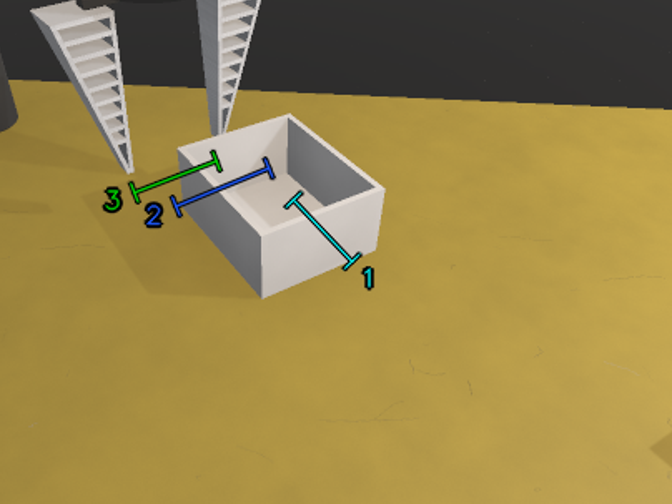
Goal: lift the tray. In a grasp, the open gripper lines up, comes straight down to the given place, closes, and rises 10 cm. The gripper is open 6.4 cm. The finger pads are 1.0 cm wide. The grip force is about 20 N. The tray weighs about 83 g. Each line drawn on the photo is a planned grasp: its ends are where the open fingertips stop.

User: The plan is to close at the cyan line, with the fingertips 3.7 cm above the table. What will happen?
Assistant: It's held firmly, and lifts cleanly.
